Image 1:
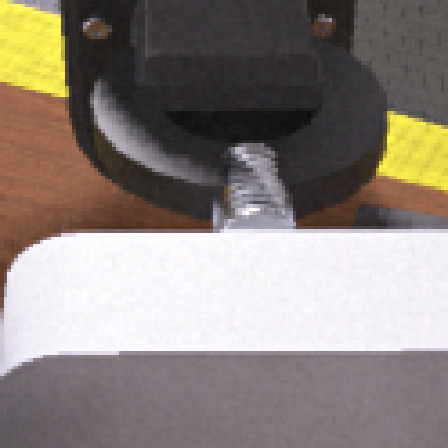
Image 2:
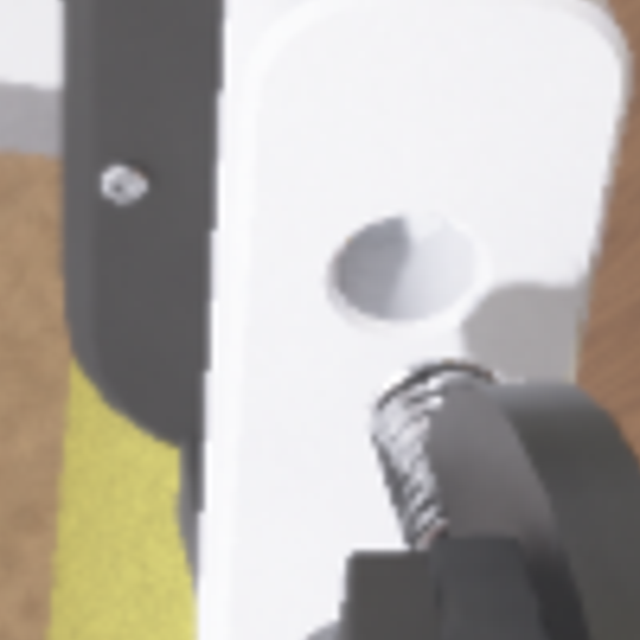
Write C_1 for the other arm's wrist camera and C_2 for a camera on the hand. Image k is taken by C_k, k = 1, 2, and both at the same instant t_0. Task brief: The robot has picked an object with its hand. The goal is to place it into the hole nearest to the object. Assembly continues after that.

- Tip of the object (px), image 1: (257, 243)
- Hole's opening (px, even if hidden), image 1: (238, 308)
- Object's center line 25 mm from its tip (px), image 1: (239, 123)
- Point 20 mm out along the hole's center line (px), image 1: (227, 183)
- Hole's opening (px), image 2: (408, 277)
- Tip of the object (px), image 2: (433, 404)
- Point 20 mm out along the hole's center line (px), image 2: (453, 482)
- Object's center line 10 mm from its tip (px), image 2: (471, 512)
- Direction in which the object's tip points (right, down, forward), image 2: [-0.06, -0.53, 0.85]
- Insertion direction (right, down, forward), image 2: [0.03, -0.54, 0.84]
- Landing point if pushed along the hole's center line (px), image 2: (412, 307)
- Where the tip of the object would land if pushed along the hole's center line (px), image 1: (264, 311)
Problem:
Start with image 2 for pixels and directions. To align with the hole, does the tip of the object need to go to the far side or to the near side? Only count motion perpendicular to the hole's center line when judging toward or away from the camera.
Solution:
Near side
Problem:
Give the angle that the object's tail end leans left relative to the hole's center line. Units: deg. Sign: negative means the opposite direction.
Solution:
-5.1
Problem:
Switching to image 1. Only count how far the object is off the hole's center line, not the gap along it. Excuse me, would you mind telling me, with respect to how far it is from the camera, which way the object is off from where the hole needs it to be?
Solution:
Too far from the camera
